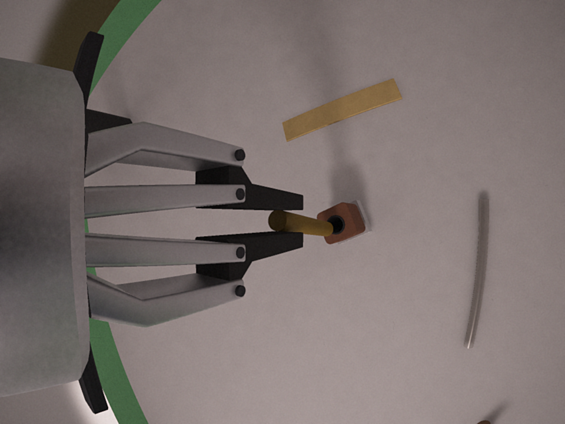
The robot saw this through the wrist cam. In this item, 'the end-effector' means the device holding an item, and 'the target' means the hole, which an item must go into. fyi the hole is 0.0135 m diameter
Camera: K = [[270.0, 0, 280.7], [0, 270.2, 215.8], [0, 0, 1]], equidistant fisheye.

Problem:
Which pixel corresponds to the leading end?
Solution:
[326, 229]
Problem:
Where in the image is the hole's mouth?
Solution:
[335, 224]
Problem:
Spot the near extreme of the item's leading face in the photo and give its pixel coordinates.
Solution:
[333, 228]
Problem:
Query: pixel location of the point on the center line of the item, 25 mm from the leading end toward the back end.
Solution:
[314, 226]
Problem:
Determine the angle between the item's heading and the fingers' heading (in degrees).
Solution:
7.5°
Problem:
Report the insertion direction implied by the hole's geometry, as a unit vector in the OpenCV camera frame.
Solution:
[0.50, 0.00, 0.86]
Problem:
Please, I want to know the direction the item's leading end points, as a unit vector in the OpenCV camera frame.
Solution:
[0.49, 0.10, 0.86]
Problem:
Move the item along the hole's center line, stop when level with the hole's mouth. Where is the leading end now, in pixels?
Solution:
[330, 228]
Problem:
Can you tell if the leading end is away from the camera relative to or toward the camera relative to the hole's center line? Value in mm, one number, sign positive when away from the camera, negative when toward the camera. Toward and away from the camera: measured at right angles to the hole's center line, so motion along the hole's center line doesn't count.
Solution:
4
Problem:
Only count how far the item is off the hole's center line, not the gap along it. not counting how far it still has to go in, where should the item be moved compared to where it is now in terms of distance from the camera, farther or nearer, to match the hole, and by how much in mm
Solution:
nearer, 4 mm
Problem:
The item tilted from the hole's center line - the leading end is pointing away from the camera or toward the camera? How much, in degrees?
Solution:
away, 1.3°
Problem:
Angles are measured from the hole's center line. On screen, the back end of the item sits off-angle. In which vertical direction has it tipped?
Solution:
Up
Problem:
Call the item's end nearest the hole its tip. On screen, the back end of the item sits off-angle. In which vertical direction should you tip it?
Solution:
Down
